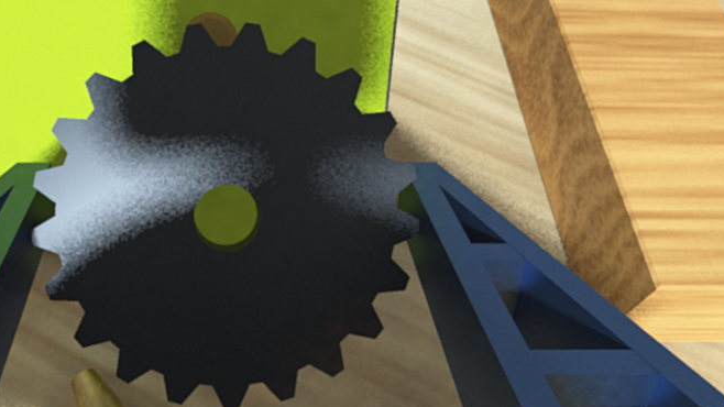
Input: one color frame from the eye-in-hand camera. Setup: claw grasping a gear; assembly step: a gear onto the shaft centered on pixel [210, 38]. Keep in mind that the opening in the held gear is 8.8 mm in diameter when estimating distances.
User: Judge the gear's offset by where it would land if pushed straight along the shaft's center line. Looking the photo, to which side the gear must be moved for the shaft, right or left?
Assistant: Left
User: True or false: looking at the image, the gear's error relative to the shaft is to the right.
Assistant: True
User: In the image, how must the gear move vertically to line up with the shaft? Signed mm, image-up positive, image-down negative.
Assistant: +25.9 mm
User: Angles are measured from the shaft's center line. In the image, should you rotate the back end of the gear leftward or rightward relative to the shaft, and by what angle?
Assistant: Leftward, 2°
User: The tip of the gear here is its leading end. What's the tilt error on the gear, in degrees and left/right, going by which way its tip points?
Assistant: 2° left
